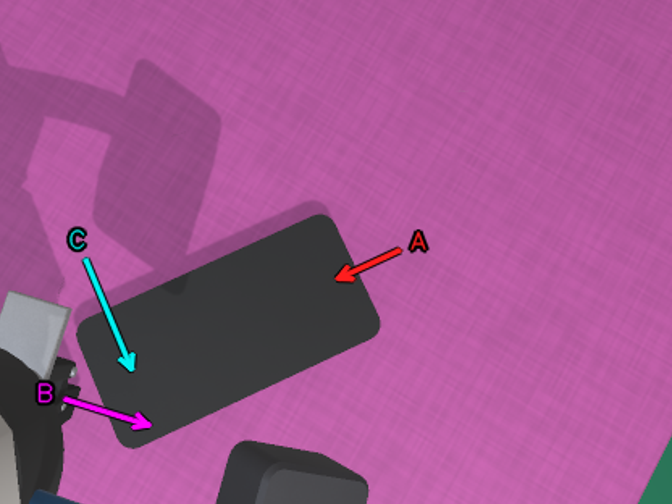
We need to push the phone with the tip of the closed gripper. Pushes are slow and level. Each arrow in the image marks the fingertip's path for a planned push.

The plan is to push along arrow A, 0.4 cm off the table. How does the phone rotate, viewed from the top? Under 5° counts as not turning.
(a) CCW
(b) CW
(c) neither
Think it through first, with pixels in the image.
The push goes from (398, 250) to (338, 278).
In the image, it goes mostly left.
The center of mass is at (229, 328).
The push's line passes through the center of mass.
Pushing left, through the center of mass, slides it with almost no turn.
Answer: c
